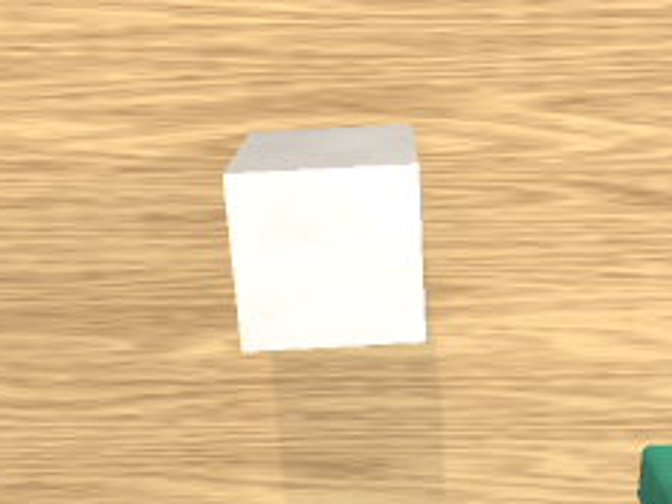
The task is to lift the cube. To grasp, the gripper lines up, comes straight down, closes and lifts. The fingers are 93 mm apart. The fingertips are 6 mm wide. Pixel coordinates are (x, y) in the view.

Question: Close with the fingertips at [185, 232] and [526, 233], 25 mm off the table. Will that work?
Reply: Yes.
